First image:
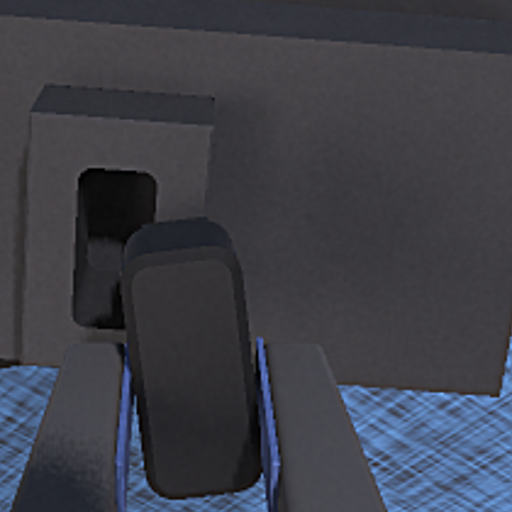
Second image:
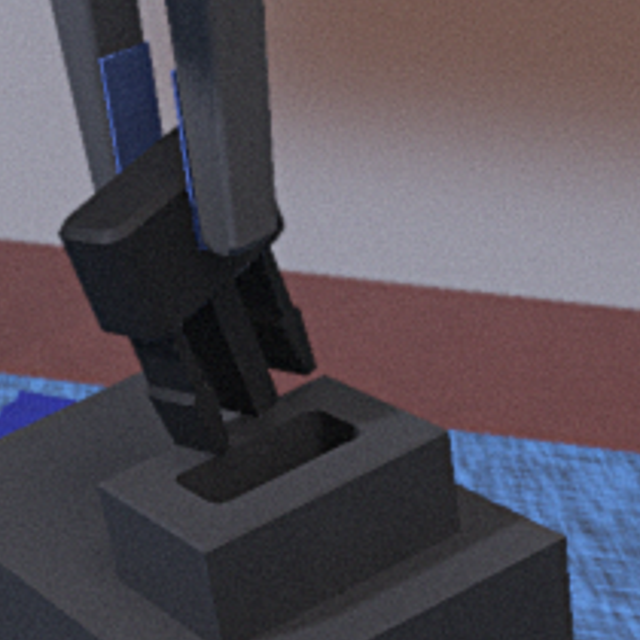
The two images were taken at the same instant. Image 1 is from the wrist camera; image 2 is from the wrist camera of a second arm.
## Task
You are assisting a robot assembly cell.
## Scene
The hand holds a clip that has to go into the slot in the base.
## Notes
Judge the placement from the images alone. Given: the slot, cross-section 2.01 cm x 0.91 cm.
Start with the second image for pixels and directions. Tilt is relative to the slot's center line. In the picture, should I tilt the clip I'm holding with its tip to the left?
Yes
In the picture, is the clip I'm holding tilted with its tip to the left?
No
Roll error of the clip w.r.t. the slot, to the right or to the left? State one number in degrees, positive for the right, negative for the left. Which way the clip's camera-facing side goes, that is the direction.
11
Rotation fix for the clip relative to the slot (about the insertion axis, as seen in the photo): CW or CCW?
CW
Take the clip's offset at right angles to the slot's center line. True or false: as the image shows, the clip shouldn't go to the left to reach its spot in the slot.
True
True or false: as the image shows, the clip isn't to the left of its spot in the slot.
False
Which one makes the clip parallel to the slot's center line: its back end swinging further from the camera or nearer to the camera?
Further
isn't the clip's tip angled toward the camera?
no
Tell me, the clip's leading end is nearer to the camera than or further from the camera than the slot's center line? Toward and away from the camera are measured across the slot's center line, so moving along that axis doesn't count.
Further
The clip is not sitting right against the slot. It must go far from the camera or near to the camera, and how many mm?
Near to the camera, by 9 mm.
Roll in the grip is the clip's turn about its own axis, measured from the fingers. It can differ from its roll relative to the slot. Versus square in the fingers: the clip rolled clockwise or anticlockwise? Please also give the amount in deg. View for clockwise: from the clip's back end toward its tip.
7° anticlockwise
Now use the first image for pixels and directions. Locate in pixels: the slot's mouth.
(113, 251)
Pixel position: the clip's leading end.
(183, 291)
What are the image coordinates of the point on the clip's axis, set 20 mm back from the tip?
(189, 340)
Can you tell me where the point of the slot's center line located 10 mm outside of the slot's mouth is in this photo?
(106, 286)
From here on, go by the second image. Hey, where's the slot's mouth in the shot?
(267, 455)
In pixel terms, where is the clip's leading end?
(245, 405)
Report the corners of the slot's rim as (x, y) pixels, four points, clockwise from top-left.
(169, 478), (315, 407), (368, 432), (217, 507)
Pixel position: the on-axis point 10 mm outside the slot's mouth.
(254, 377)
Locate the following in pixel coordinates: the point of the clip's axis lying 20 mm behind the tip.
(187, 263)
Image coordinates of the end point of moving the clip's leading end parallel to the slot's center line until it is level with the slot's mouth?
(248, 419)
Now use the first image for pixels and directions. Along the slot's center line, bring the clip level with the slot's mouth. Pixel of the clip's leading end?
(183, 285)
